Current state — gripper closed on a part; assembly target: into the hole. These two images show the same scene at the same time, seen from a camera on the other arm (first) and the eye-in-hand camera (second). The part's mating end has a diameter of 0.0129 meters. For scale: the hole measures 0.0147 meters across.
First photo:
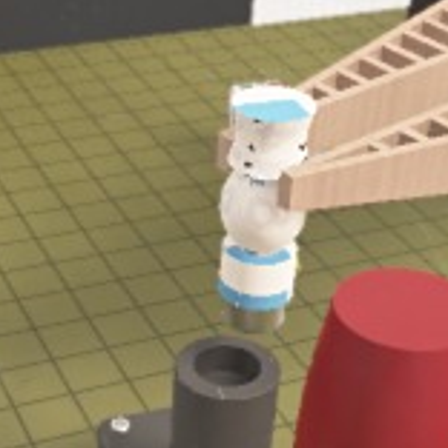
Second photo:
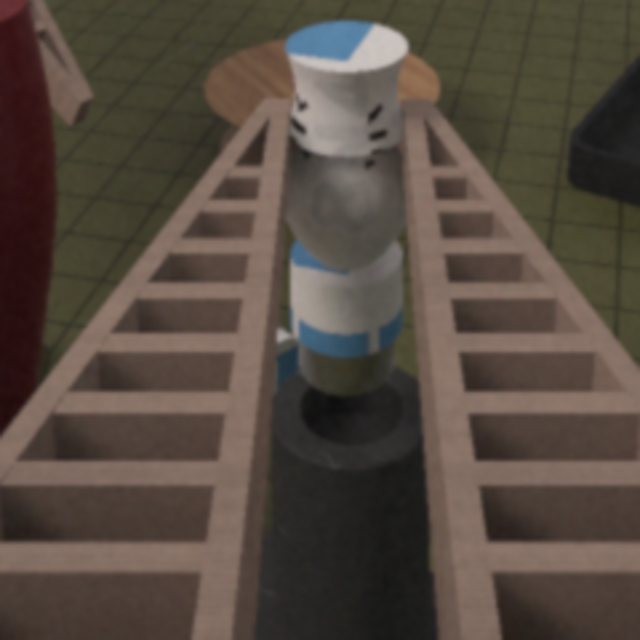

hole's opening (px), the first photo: (227, 365)
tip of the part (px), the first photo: (252, 317)
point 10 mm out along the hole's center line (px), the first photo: (230, 326)
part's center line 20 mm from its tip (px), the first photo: (261, 232)
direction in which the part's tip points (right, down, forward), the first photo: [-0.04, 0.75, 0.66]
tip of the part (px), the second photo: (346, 364)
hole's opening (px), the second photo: (351, 407)
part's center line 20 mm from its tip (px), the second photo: (346, 232)
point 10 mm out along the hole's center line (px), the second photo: (351, 345)
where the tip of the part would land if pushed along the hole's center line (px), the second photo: (346, 433)
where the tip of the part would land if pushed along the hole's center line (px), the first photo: (248, 359)
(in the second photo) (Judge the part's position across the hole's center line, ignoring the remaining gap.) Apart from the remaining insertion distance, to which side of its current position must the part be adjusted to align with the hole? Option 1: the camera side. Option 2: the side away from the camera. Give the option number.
2
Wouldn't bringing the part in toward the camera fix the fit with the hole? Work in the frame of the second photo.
No
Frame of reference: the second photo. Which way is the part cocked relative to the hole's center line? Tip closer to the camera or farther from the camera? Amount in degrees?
0°
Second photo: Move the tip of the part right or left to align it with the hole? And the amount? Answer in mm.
0.7 mm right
